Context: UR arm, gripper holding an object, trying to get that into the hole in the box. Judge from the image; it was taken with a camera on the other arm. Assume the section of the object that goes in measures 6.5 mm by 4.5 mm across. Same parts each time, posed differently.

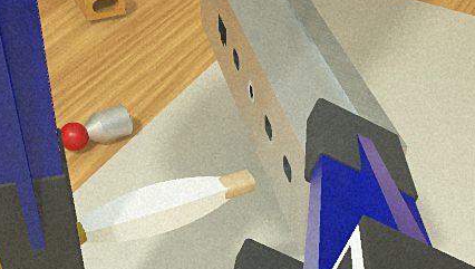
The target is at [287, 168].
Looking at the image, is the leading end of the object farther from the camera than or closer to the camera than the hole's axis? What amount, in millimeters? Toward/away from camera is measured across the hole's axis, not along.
1.4 mm farther

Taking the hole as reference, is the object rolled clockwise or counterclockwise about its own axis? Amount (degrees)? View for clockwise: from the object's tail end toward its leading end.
1.8 deg counterclockwise

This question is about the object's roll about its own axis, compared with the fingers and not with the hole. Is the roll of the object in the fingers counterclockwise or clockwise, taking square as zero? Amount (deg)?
6.2 deg clockwise

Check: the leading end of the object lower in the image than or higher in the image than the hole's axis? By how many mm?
1.5 mm lower

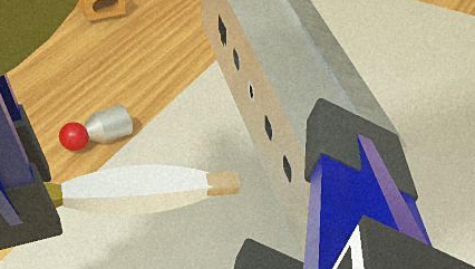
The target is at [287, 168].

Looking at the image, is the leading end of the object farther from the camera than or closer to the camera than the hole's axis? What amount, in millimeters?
5.4 mm farther

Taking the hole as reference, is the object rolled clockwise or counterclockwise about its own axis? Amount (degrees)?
8.0 deg clockwise

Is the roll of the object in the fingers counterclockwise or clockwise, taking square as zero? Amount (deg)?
14.8 deg counterclockwise

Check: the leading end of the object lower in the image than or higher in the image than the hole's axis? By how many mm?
1.5 mm lower

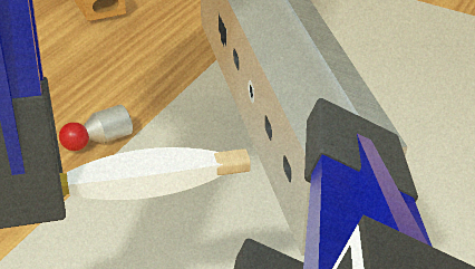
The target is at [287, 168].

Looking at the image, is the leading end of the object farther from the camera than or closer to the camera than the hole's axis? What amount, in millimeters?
3.1 mm closer

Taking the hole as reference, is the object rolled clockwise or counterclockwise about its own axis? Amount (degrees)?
0.1 deg counterclockwise

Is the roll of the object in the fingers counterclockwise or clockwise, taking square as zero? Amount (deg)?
20.3 deg clockwise

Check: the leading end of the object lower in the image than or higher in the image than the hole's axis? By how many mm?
4.3 mm higher

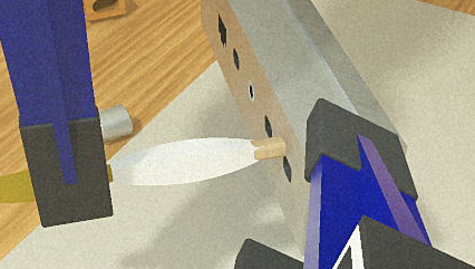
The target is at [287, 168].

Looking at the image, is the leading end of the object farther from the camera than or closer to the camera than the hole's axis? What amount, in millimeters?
0.3 mm farther

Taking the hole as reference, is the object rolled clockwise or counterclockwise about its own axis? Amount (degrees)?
15.3 deg counterclockwise

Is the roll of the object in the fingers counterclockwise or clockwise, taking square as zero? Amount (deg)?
15.3 deg counterclockwise

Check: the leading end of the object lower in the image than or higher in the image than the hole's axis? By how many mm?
6.7 mm higher

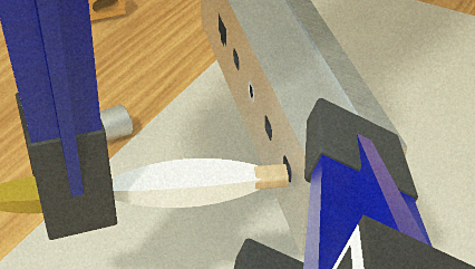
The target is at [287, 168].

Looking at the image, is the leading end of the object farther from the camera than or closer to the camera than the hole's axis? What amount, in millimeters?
0.7 mm closer

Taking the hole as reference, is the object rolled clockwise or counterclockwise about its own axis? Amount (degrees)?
5.1 deg clockwise

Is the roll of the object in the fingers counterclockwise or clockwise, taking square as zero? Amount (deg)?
5.1 deg clockwise

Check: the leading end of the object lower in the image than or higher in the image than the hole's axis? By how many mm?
1.8 mm lower

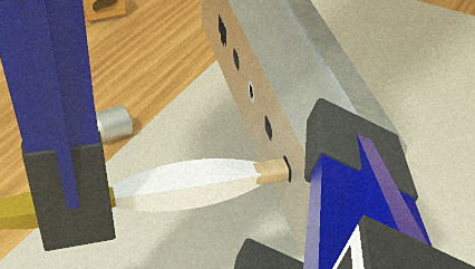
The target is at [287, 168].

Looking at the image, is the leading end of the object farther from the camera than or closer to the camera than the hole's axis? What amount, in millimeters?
0.0 mm

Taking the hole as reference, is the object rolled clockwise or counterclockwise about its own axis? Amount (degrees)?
0.0 deg

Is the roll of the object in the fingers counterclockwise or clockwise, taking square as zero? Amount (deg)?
0.0 deg

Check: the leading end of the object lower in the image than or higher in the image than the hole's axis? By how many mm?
0.0 mm

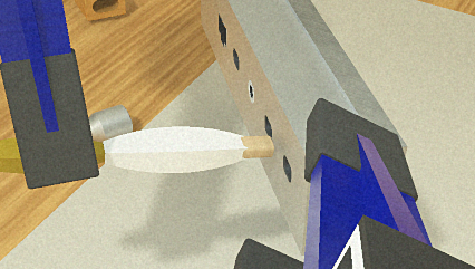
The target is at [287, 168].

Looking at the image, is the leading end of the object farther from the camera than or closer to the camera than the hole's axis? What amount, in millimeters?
9.2 mm farther

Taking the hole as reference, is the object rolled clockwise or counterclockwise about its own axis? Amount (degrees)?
1.6 deg clockwise

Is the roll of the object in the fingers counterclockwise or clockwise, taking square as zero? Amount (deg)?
28.9 deg clockwise

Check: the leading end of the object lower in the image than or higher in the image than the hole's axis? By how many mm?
7.3 mm higher
